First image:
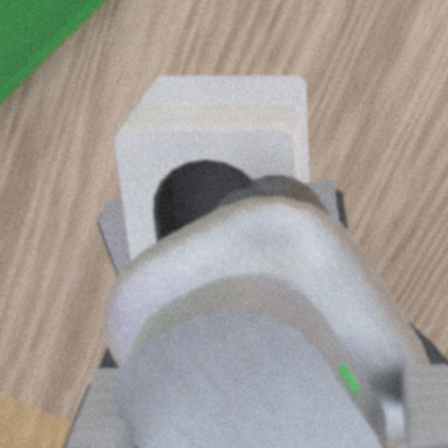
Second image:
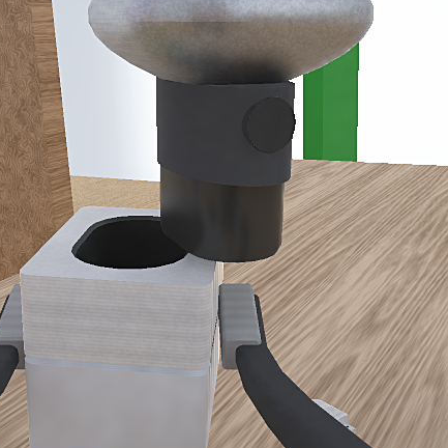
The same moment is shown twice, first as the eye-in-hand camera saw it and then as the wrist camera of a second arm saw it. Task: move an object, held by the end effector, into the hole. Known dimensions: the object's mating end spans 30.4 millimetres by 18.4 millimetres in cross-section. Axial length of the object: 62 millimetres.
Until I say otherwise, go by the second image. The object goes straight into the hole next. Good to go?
Not yet. Roll the object 29.6° clockwise, as seen from its tail end. Shift the object 16.3 mm left and 1.3 mm away from the camera. Then guide it straight in.

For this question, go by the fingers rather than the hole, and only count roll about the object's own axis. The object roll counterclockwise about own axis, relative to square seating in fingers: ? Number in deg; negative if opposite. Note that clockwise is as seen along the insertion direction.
29.6

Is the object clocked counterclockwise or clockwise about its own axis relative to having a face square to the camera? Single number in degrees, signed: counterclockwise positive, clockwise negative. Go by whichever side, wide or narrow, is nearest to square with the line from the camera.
26.3

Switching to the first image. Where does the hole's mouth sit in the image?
(212, 242)

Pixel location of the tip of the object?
(295, 241)

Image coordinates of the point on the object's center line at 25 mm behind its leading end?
(281, 304)

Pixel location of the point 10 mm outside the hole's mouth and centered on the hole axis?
(204, 265)

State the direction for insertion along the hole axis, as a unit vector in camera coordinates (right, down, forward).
[0.03, -0.50, 0.87]

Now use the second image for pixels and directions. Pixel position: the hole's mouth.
(136, 239)

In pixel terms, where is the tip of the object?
(218, 238)

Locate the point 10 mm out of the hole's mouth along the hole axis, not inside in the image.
(136, 190)

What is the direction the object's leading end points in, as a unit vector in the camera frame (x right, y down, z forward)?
[0.00, 0.95, 0.31]

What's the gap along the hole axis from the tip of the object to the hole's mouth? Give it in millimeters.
0.8 mm

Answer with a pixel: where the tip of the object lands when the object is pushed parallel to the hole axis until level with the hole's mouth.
(218, 242)

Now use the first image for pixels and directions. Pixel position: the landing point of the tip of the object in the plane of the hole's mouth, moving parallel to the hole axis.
(295, 239)
